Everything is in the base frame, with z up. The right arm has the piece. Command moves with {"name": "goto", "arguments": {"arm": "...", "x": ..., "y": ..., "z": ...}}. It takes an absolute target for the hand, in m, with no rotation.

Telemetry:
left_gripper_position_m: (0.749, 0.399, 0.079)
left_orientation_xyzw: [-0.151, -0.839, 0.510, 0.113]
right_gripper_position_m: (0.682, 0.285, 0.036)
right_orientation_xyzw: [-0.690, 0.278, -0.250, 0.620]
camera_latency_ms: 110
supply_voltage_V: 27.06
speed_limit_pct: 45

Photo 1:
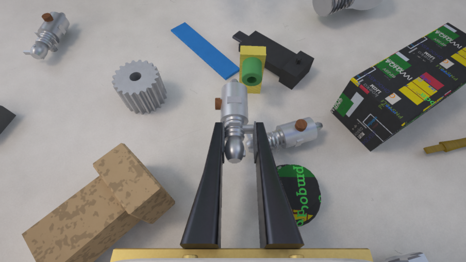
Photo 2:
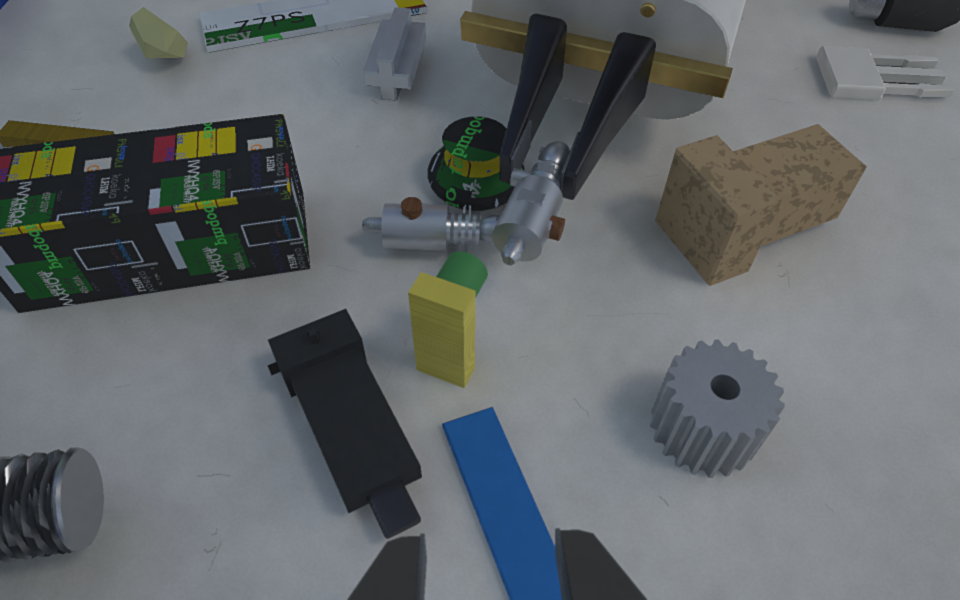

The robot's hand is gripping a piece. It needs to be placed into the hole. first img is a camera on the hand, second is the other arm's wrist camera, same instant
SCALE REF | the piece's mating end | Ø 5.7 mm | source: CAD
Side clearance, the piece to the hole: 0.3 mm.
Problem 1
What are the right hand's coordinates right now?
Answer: (0.682, 0.285, 0.036)
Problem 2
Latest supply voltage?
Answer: 27.06 V
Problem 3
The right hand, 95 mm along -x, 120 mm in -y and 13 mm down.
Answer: {"name": "goto", "arguments": {"arm": "right", "x": 0.587, "y": 0.165, "z": 0.023}}
